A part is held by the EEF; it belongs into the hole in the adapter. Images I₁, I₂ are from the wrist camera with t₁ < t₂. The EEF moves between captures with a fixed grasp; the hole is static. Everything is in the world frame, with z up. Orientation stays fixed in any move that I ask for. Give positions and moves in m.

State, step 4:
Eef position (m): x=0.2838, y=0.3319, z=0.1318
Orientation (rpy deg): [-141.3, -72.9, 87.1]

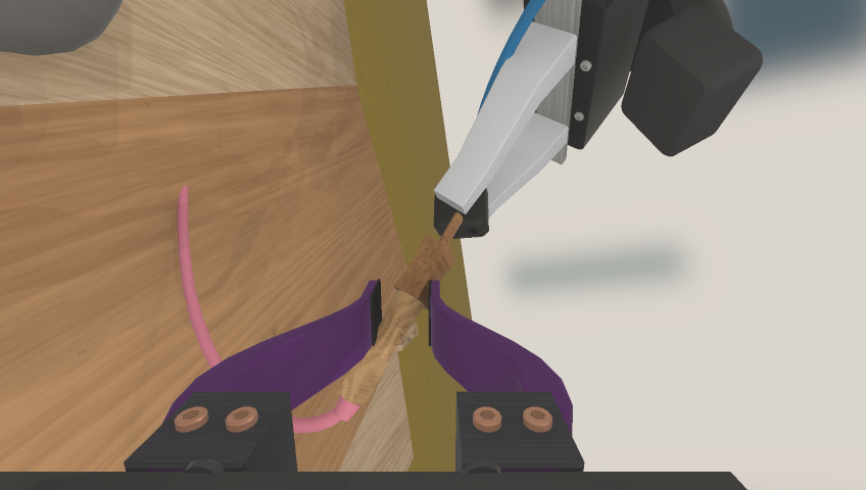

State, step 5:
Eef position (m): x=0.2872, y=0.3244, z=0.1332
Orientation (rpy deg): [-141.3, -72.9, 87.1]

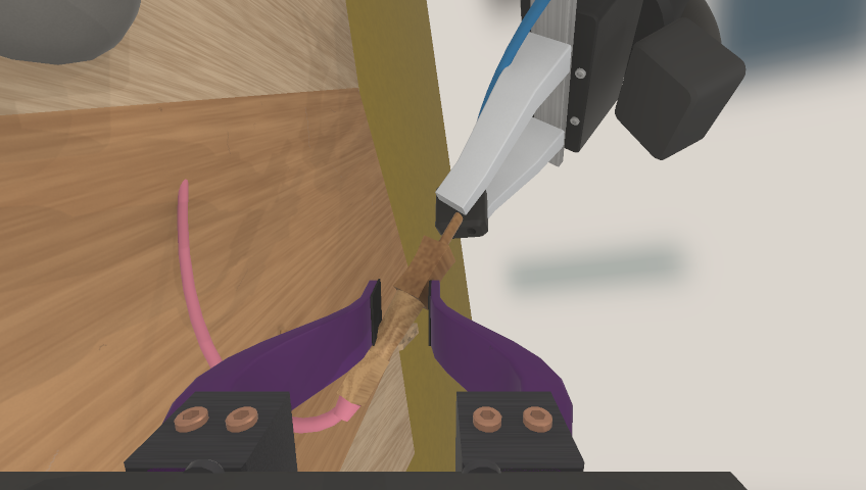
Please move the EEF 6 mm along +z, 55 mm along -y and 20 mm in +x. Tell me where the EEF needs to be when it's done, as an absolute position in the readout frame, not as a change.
x=0.3072, y=0.2694, z=0.1392
